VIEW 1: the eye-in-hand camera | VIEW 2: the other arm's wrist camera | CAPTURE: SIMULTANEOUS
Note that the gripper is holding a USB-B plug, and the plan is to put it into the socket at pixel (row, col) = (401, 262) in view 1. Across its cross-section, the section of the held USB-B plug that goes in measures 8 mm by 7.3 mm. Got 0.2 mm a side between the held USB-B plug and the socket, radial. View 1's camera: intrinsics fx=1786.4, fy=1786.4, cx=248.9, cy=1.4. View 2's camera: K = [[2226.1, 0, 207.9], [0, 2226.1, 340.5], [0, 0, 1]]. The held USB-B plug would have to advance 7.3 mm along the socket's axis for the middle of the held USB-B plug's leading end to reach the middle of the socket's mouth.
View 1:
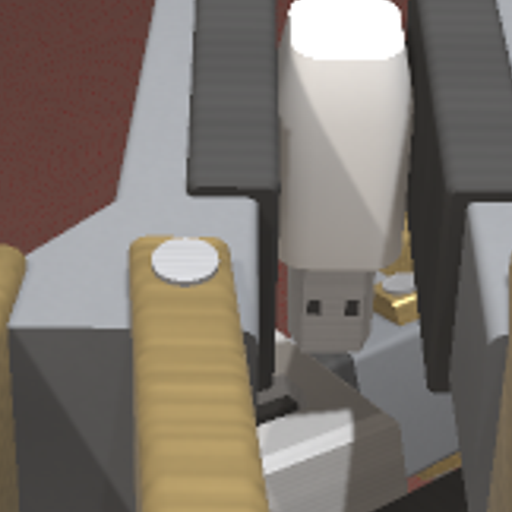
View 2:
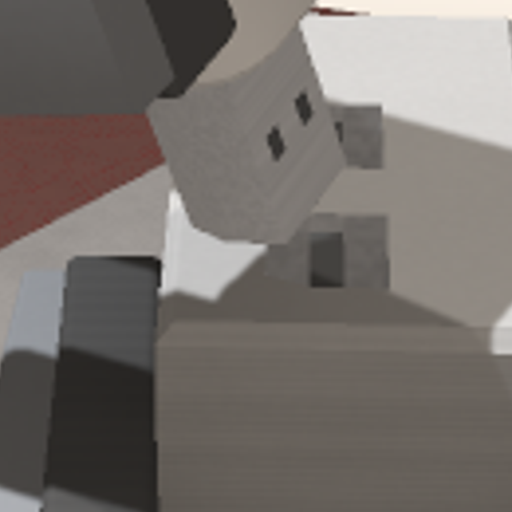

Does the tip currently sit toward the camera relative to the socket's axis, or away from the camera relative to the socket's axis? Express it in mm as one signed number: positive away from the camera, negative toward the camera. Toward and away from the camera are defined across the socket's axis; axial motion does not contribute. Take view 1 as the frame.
-0.9

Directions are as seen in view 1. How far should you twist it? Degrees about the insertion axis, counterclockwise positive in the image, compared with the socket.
+27

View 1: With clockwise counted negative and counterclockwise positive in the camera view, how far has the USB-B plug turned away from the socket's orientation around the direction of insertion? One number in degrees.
-27°

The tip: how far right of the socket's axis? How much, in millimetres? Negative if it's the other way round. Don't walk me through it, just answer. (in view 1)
7.3

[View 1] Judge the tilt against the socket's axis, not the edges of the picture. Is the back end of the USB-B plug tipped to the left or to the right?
right

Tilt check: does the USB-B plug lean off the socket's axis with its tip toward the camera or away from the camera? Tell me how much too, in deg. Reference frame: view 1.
away, 16°
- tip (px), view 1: (329,327)
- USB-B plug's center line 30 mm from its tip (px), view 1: (343,67)
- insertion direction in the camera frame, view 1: [0.13, 0.95, 0.27]
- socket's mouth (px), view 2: (327,249)
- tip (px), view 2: (265,204)
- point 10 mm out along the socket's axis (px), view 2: (331,112)
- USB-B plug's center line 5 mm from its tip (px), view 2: (240,134)
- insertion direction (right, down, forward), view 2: [0.00, 0.81, 0.59]
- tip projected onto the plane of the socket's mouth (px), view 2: (264,305)
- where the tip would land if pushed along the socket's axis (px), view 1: (338,396)

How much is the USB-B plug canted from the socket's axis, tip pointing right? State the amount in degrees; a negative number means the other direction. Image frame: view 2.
18

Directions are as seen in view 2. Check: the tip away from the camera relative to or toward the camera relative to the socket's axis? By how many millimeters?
toward, 6.3 mm
